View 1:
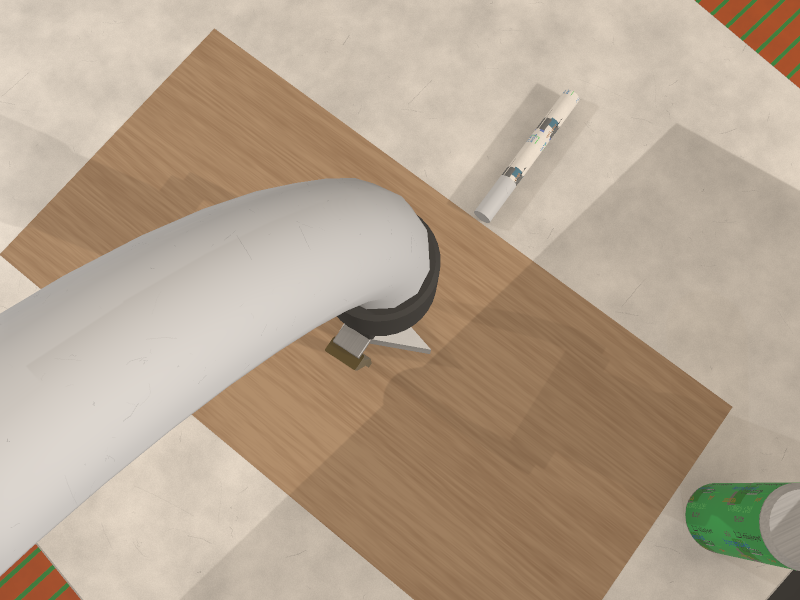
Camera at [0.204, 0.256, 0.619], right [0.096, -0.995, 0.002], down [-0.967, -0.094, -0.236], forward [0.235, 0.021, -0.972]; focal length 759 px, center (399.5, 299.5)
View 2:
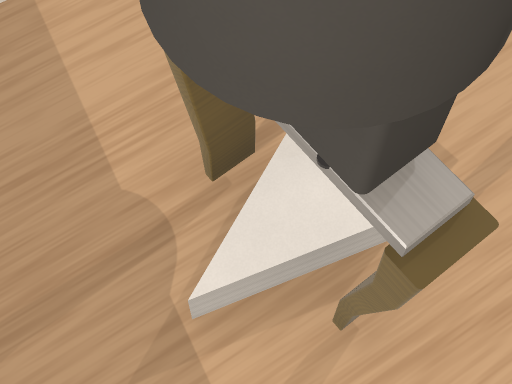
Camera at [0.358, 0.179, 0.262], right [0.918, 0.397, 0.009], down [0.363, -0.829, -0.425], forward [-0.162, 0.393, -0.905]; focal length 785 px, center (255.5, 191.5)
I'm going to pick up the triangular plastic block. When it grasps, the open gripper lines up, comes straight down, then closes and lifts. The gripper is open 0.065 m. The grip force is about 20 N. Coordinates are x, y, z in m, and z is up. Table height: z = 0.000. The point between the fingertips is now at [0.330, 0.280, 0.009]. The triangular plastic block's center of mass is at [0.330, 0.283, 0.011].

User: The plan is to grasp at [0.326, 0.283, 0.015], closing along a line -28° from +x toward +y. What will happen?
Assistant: It's held firmly, and lifts cleanly.
